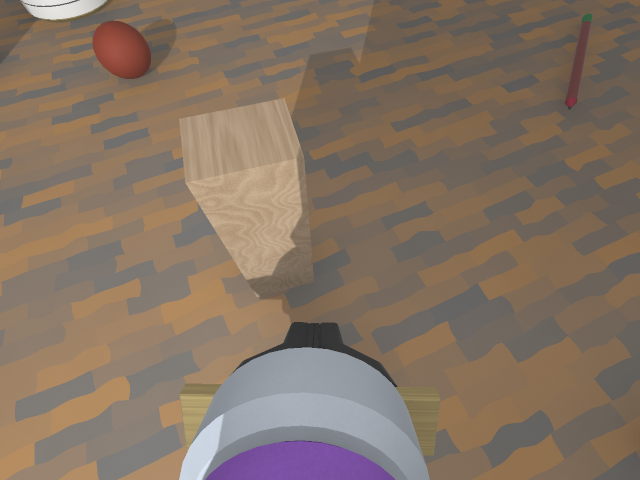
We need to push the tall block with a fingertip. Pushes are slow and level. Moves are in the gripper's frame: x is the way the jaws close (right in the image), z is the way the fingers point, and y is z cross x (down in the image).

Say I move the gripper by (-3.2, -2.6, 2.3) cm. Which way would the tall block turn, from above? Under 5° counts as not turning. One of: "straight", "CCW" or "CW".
CW

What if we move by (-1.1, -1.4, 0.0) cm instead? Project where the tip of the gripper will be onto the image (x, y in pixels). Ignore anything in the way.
(292, 315)

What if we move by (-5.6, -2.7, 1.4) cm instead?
(209, 278)
